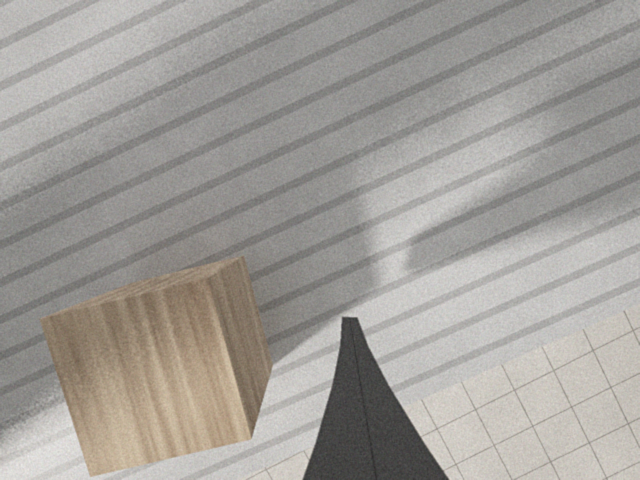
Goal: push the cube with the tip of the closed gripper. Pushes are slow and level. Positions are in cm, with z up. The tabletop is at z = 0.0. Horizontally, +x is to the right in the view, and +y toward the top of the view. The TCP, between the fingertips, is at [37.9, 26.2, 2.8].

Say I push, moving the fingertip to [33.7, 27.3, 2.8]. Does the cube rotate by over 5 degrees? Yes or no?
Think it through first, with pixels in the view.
The push goes from [348, 330] to [212, 295].
In the view, it goes mostly left.
The center of mass is at [180, 347]. Projected to the push's height, it's at [173, 353].
The push's line passes above the center of mass.
Pushing left, above the center of mass, turns it counterclockwise.
Answer: Yes
